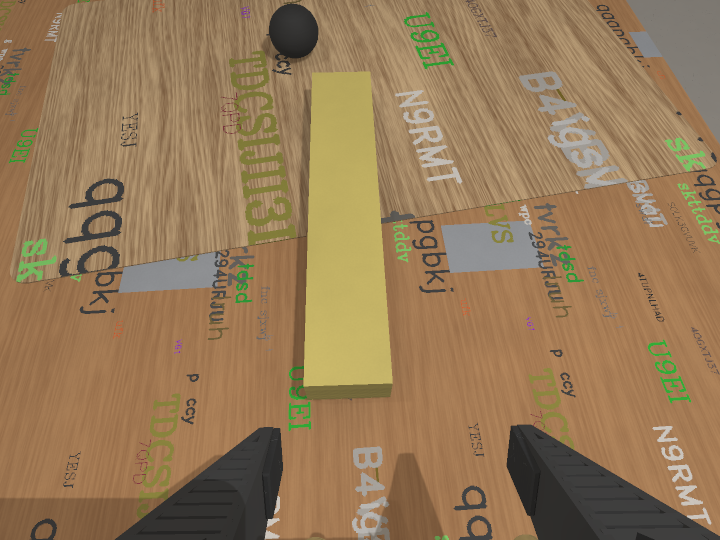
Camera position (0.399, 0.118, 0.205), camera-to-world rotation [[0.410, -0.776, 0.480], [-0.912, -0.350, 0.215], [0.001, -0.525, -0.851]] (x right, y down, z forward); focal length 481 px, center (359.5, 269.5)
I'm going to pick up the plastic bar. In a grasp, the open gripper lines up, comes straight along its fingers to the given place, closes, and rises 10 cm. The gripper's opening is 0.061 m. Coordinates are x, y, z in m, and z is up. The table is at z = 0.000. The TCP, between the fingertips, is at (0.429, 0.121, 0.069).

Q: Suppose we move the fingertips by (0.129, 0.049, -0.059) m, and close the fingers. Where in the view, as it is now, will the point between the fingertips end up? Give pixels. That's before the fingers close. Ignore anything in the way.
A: (393, 196)

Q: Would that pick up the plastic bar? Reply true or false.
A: false

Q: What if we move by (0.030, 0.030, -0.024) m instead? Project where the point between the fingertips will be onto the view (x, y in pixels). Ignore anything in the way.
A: (343, 344)

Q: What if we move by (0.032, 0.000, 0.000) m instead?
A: (435, 344)

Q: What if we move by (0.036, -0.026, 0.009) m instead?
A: (532, 357)

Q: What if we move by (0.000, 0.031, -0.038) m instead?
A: (307, 432)
